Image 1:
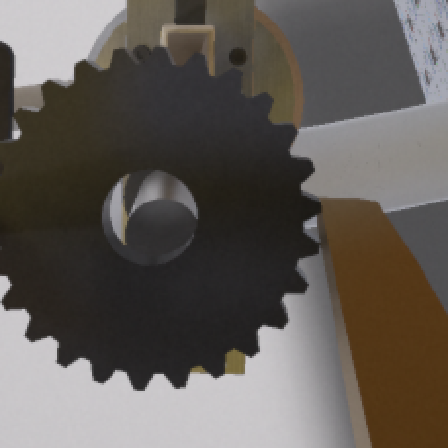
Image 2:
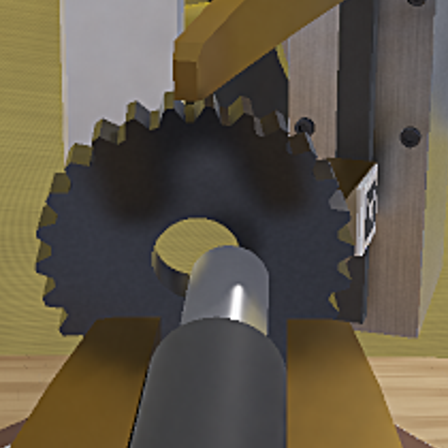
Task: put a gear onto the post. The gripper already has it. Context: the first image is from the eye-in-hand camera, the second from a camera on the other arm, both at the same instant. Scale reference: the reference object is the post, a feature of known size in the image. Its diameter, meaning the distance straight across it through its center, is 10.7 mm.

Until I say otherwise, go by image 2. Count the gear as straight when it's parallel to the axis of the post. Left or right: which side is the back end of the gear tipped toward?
Left

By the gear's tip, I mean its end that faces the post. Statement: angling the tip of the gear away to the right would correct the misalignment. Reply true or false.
false

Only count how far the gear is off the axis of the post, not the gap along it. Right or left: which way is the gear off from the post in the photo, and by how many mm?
Left, 4.9 mm

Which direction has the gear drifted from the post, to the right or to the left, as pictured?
It has drifted to the left.
